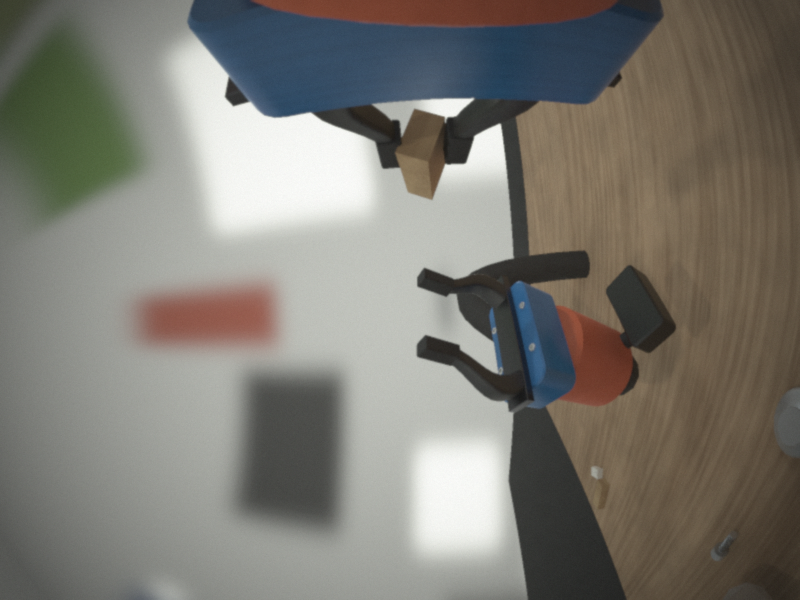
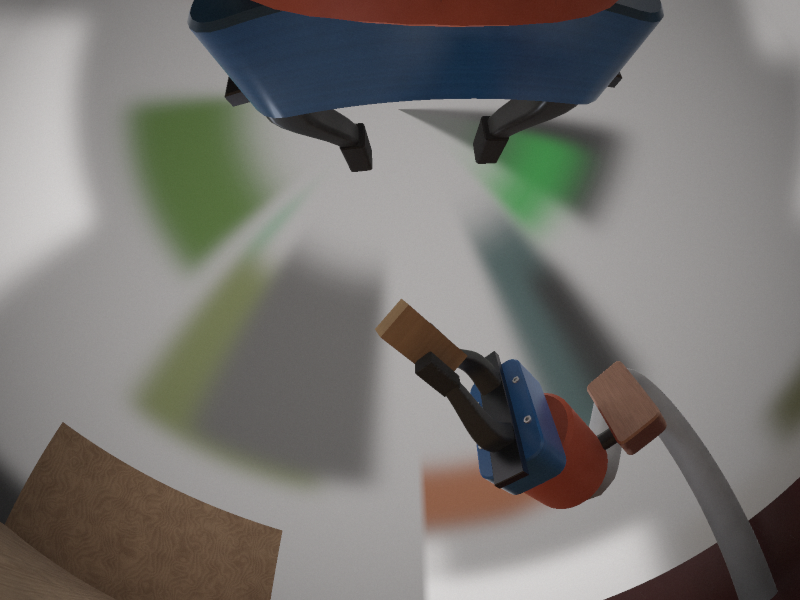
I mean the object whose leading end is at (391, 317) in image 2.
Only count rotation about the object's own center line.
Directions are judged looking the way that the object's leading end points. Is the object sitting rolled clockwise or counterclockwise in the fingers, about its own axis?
clockwise
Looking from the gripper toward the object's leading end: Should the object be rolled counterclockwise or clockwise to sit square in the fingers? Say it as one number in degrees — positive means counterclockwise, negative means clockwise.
+24
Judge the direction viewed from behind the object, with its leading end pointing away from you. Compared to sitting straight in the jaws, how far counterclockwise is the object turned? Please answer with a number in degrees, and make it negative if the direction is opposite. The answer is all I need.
-24
